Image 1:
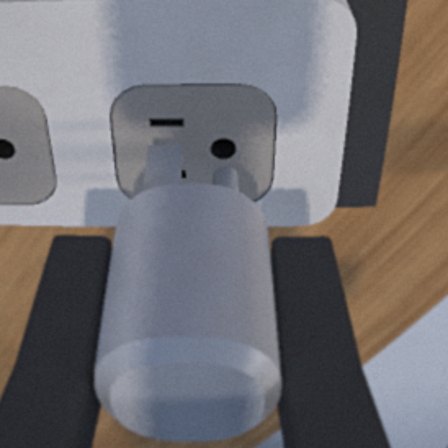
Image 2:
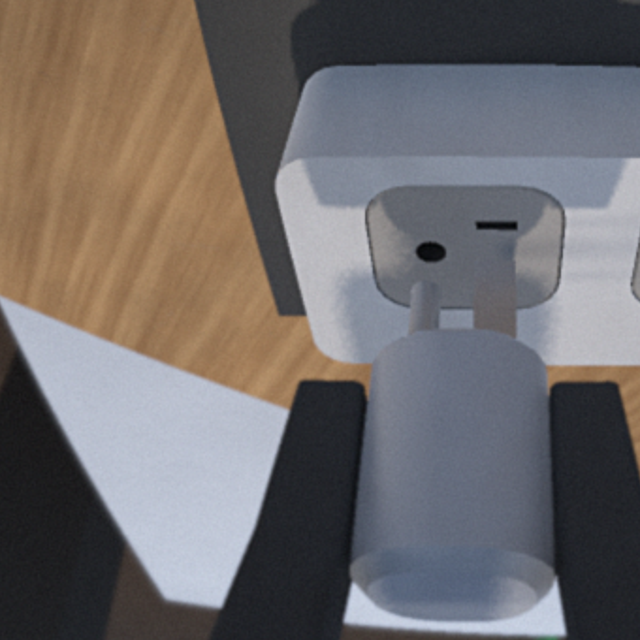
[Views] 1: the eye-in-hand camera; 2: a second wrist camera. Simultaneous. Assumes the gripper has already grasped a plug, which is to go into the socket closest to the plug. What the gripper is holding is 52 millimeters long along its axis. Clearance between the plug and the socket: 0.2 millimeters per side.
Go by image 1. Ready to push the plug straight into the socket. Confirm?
Yes. It's lined up and straight, so slide it straight in.
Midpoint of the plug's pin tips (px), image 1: (194, 174)
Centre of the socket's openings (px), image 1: (193, 149)
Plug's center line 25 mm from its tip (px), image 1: (191, 269)
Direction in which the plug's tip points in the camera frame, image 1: [-0.01, -0.55, 0.84]
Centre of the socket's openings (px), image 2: (465, 252)
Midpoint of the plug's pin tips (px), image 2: (463, 288)
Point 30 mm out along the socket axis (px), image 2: (460, 404)
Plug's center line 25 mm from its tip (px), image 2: (458, 422)
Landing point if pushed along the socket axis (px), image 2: (464, 251)
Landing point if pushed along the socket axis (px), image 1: (194, 149)
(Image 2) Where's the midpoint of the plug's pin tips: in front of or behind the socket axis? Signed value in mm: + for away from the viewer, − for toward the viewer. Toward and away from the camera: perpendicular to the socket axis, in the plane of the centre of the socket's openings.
0
